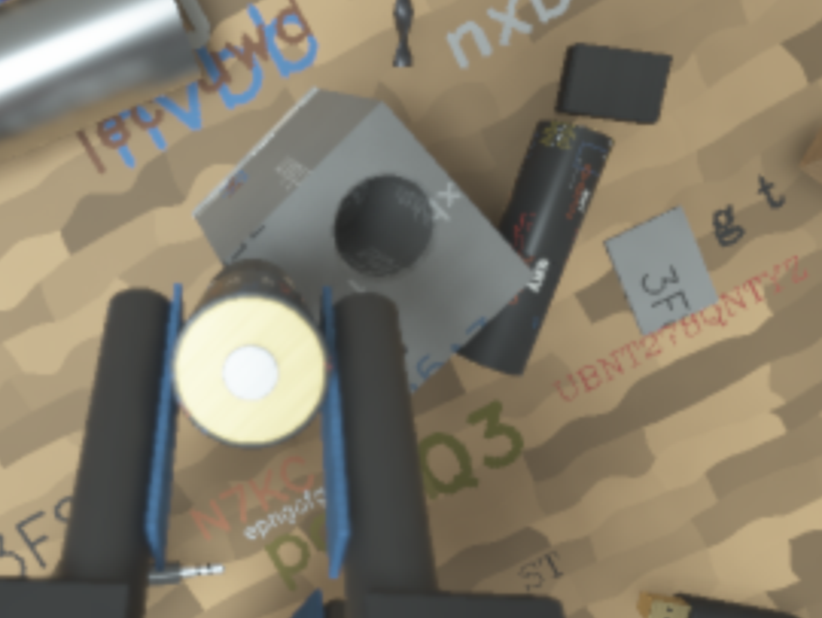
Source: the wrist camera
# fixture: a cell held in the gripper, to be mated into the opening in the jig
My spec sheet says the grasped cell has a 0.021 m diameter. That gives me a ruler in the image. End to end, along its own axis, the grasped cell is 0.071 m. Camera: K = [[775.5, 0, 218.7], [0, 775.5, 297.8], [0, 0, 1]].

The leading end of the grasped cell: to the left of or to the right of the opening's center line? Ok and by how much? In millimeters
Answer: Left, 31.2 mm
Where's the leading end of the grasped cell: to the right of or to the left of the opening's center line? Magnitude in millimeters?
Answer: Left, 31.2 mm
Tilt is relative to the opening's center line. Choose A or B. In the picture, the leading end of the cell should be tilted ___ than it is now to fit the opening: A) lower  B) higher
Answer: B
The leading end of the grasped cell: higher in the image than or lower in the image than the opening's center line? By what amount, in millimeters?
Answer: Lower, 15.4 mm
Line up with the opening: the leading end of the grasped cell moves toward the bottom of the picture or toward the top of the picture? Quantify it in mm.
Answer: Up, 15.4 mm
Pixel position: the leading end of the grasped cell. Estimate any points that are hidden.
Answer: (251, 306)
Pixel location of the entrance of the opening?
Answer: (385, 228)
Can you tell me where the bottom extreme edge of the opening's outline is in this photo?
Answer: (382, 278)
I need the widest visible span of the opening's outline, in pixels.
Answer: 106 px
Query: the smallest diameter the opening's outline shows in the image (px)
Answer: 95 px
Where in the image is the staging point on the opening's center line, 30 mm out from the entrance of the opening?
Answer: (441, 263)
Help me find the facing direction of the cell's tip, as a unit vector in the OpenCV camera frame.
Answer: [0.04, -0.11, 0.99]
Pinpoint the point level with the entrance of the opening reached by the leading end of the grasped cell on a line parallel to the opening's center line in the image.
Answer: (248, 299)
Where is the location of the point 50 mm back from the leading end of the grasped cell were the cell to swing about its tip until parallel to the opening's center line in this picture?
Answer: (311, 405)
